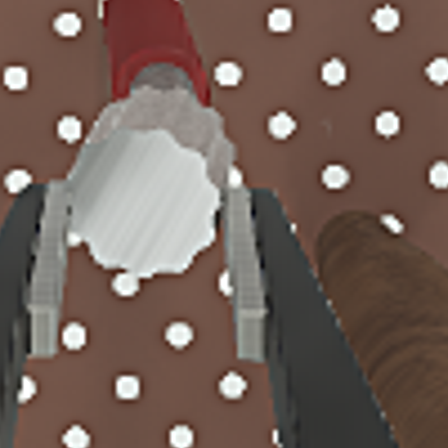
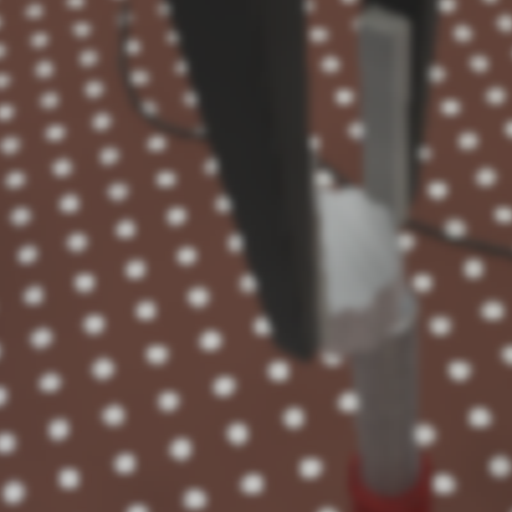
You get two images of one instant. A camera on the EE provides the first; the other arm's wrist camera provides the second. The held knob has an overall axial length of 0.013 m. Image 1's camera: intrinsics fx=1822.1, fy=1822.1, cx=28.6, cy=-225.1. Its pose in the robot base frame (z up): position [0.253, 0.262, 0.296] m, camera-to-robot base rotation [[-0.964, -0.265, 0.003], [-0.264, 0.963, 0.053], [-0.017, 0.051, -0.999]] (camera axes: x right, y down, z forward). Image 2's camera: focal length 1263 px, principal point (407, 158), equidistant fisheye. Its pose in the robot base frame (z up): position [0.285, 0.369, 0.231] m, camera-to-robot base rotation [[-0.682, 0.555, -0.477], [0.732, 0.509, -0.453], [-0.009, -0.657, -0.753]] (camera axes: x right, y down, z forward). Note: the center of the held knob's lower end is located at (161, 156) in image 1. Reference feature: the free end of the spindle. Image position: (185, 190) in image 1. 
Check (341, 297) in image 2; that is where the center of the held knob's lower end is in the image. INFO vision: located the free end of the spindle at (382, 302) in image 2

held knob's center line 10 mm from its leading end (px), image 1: (146, 190)
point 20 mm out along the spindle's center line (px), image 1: (199, 250)
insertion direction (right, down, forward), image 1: [0.02, -0.05, 1.00]
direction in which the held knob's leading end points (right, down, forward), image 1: [0.22, -0.13, 0.97]
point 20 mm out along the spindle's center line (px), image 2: (377, 193)
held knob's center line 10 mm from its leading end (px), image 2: (334, 261)
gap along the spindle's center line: 0.2 cm
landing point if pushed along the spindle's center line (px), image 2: (342, 305)
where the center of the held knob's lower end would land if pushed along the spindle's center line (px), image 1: (160, 152)

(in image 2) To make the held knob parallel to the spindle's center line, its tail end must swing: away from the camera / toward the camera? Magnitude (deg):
away, 12°

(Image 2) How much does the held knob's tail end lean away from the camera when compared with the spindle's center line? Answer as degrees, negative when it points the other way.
-12

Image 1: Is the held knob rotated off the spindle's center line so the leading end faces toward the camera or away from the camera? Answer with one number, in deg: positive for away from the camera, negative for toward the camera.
-2

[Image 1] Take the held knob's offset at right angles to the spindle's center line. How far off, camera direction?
4 mm too close to the camera.

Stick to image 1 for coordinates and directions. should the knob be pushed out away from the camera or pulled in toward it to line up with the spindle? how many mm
pushed out away from the camera, 4 mm
